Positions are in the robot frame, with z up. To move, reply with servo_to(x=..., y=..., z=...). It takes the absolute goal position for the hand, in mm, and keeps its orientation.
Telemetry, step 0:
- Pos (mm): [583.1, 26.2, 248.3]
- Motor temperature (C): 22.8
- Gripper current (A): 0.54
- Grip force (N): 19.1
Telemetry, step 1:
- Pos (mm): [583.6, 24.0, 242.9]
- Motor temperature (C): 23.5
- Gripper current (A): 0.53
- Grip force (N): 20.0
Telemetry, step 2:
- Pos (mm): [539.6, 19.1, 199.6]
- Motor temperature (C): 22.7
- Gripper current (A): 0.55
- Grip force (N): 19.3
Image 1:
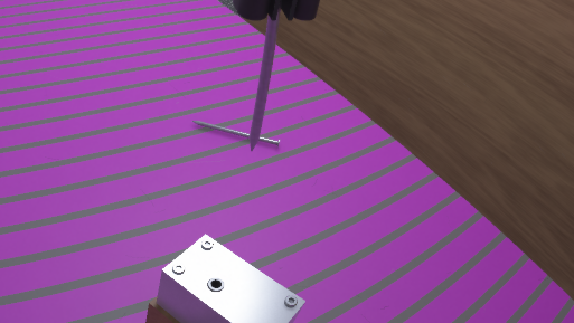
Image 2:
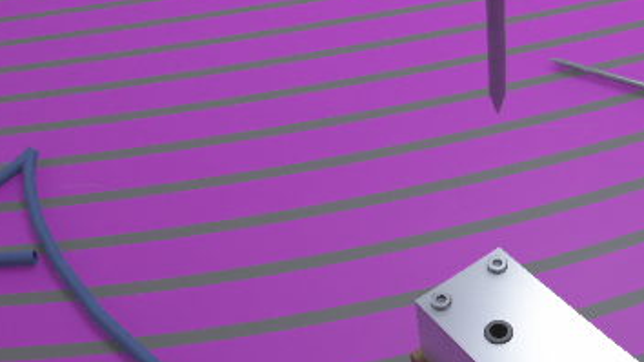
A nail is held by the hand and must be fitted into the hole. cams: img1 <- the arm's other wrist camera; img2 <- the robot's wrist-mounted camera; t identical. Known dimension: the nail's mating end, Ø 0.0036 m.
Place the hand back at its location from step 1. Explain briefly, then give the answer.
Now at [539.6, 19.1, 199.6]
Move by [44.0, 4.9, 43.3]
x: 539.6 + 44.0 = 583.6
y: 19.1 + 4.9 = 24.0
z: 199.6 + 43.3 = 242.9
Answer: servo_to(x=583.6, y=24.0, z=242.9)
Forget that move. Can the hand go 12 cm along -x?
servo_to(x=419.6, y=19.1, z=199.6)
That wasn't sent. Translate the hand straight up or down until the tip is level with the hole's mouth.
servo_to(x=539.6, y=19.1, z=116.7)
